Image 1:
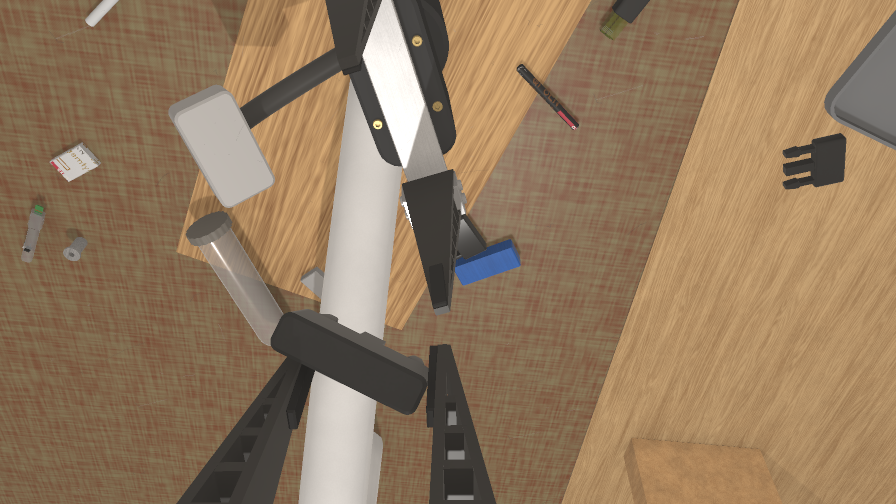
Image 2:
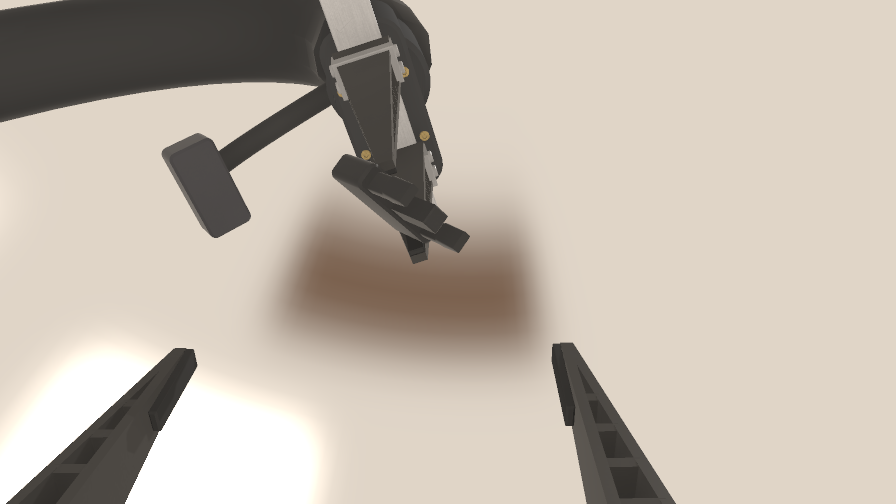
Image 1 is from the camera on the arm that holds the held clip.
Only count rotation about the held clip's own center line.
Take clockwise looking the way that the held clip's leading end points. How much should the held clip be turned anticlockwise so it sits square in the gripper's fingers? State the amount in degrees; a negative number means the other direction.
+27

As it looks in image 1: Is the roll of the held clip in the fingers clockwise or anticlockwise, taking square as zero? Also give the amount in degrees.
27° clockwise

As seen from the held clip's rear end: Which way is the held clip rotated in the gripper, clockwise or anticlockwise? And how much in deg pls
27° clockwise

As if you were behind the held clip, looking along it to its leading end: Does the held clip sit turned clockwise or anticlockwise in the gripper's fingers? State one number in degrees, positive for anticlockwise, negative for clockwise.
-27
